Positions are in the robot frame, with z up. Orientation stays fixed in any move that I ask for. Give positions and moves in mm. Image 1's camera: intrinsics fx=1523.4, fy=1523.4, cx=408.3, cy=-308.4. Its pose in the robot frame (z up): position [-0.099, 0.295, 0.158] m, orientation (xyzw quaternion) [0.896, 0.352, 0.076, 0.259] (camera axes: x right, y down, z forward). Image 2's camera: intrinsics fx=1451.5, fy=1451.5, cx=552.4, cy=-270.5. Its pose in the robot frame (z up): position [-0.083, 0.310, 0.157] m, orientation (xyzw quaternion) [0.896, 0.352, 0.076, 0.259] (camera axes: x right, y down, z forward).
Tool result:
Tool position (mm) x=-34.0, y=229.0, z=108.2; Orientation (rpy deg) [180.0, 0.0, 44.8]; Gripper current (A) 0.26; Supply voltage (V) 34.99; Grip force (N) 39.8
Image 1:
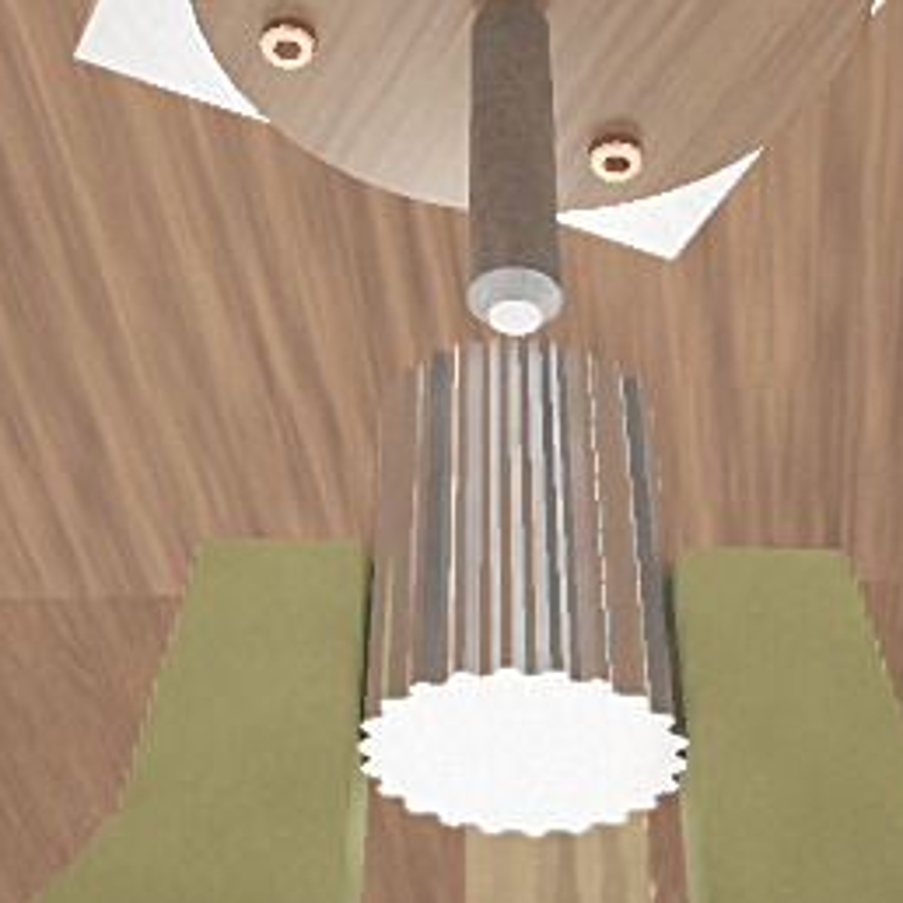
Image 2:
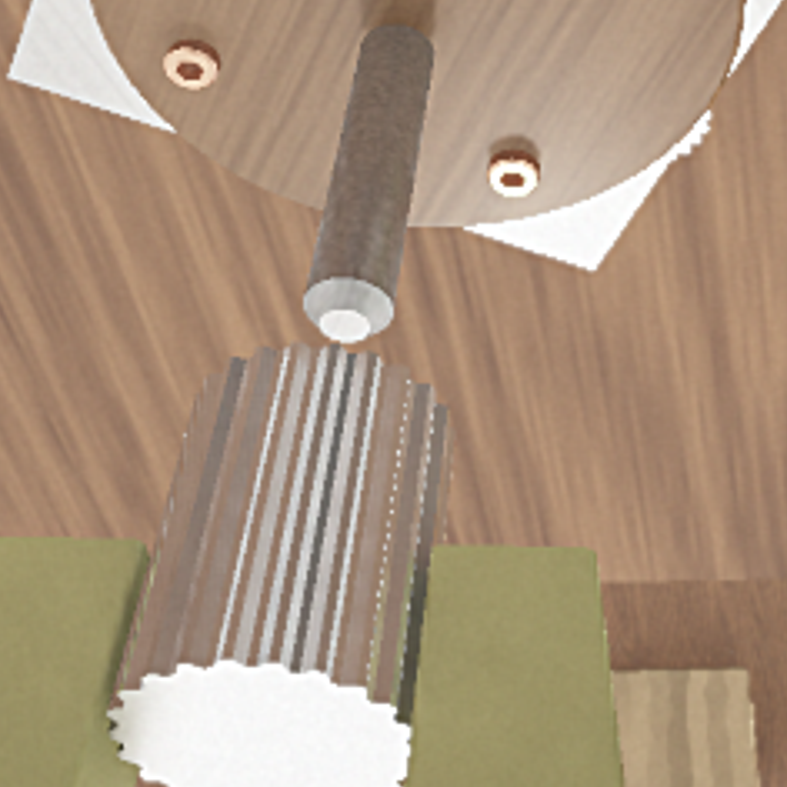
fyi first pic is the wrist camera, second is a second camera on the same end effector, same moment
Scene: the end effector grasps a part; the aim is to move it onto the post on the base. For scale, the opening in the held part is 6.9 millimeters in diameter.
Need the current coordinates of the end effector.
x=-34.0, y=229.0, z=108.2

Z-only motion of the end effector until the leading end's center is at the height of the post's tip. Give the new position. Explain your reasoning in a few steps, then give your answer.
Now at x=-34.0, y=229.0, z=108.2
Move by x=0.0, y=0.0, z=-7.7
x: -34.0 + 0.0 = -34.0
y: 229.0 + 0.0 = 229.0
z: 108.2 - 7.7 = 100.5
Answer: x=-34.0, y=229.0, z=100.5

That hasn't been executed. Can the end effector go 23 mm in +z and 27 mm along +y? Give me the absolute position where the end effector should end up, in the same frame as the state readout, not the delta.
x=-34.0, y=256.0, z=131.2
